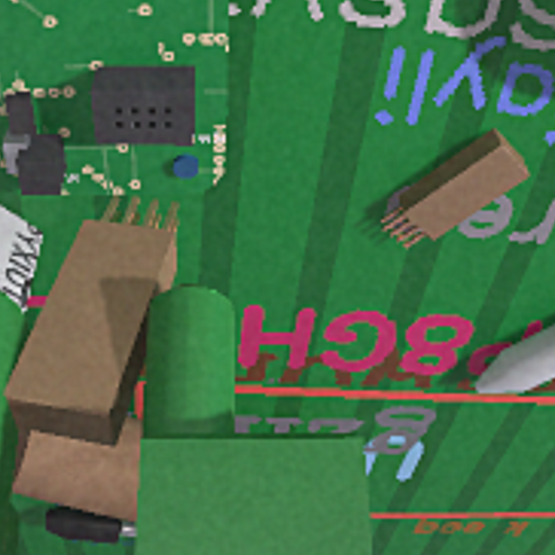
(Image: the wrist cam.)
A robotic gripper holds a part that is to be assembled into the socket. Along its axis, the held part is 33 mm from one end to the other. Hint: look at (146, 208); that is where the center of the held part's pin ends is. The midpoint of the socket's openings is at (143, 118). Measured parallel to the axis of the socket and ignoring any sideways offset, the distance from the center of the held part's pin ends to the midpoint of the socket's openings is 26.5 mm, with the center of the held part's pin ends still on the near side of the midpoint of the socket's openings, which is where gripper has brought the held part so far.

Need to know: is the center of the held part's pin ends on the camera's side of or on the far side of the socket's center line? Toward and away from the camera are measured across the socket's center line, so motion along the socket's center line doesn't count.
Camera's side
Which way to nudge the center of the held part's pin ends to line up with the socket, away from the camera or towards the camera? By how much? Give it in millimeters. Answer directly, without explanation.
Away, 5.0 mm
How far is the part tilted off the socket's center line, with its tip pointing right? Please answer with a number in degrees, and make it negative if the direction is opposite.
+11
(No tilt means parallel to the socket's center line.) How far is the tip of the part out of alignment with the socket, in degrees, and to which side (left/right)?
11 degrees, right
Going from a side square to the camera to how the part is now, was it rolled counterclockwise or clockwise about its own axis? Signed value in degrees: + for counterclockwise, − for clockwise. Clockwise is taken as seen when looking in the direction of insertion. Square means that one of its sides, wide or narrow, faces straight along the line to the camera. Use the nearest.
+21
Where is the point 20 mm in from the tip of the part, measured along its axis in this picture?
(97, 326)
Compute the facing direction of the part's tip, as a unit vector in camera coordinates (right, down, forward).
[0.20, -0.76, 0.62]
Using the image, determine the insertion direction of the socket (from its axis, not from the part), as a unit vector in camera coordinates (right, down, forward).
[0.00, -0.77, 0.63]
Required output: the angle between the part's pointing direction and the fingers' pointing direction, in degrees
14°
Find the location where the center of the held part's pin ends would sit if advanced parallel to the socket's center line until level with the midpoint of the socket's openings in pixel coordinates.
(160, 93)
